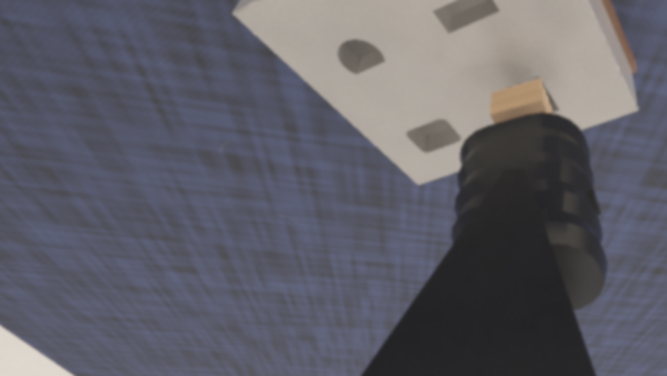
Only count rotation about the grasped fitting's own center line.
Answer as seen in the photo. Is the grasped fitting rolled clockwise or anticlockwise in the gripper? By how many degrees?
14 deg anticlockwise

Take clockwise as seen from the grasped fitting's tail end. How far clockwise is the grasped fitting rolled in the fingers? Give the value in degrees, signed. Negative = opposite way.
-14

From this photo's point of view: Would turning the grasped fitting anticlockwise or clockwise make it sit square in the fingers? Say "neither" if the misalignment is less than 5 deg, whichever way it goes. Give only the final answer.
clockwise

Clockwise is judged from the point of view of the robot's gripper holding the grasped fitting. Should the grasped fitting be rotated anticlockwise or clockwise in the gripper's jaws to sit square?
clockwise
